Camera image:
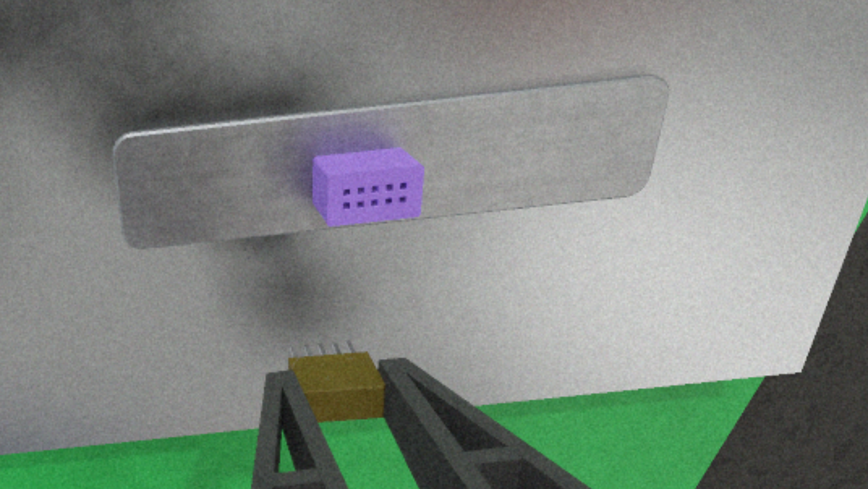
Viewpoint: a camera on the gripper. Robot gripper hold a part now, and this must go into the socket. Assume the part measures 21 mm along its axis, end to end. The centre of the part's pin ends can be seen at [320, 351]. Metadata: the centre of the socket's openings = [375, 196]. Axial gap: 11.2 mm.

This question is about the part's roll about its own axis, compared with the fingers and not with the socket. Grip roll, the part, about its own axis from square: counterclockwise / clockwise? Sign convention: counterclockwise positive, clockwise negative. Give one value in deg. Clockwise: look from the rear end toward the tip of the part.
0
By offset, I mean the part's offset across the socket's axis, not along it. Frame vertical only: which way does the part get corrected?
Toward the top
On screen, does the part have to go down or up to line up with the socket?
Up
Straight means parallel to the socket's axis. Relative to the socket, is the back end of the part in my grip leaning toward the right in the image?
No
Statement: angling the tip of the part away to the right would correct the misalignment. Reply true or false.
false
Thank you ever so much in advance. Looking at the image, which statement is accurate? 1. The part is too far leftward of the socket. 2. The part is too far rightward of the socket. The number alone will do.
1
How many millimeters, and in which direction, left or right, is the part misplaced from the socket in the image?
10 mm, left
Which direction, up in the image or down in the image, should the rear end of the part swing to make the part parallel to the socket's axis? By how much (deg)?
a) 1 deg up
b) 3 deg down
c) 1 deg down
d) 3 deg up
b
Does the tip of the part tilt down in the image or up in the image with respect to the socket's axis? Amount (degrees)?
down, 3 deg
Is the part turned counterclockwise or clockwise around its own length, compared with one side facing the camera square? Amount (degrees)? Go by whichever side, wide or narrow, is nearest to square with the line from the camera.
clockwise, 19 deg
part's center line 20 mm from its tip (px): [340, 403]
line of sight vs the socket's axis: 25 deg
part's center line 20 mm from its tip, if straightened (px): [347, 409]
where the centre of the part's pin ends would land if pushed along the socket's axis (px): [307, 324]
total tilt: 5 deg
